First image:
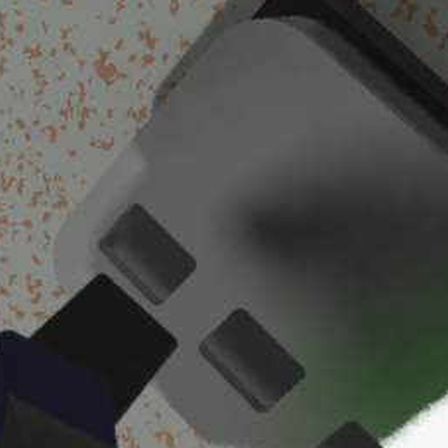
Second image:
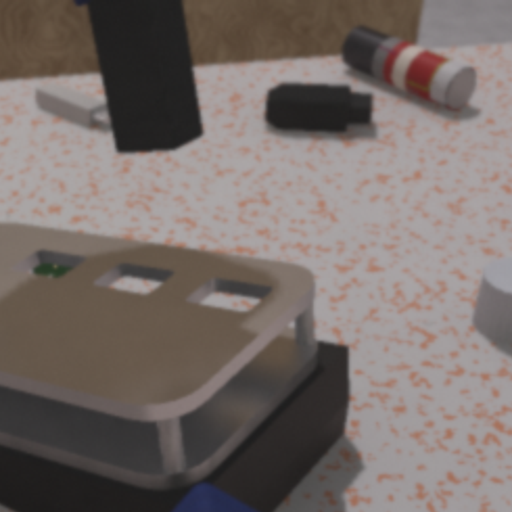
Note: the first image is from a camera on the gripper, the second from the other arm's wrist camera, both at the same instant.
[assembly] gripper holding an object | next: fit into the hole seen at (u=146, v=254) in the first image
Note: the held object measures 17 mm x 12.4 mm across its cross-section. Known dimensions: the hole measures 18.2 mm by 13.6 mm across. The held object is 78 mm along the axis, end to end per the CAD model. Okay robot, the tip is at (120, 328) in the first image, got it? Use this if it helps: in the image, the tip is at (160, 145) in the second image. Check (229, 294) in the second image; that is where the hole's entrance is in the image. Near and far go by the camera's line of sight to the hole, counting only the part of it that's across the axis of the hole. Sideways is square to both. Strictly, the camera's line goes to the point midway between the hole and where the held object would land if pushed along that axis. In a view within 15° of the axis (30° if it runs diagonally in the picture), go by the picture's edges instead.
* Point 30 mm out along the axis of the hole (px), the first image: (76, 292)
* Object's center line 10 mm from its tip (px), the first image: (95, 355)
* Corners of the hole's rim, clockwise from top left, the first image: (135, 199), (200, 264), (157, 309), (95, 245)
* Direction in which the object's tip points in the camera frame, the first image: [0.49, -0.36, 0.80]
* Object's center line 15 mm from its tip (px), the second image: (147, 75)
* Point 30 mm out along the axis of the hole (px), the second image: (217, 174)
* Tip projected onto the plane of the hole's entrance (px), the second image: (179, 298)
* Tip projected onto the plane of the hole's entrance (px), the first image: (203, 273)

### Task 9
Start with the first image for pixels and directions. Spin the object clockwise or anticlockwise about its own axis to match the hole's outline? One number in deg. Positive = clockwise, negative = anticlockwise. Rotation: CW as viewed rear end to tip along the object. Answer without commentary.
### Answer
0.0

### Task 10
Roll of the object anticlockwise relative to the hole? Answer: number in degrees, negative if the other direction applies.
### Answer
0.0

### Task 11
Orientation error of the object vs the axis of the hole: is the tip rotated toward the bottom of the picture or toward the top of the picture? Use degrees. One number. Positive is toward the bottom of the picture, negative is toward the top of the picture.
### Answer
-7.7

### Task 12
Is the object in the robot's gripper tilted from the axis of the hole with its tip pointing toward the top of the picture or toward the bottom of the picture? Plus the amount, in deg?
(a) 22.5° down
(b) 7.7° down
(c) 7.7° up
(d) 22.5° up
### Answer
c

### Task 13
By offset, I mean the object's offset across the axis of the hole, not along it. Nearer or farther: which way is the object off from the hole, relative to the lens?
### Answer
Nearer

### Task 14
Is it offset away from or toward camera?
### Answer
Toward

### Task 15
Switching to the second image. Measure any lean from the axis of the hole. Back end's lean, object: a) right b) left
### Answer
b

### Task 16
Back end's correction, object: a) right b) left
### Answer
a
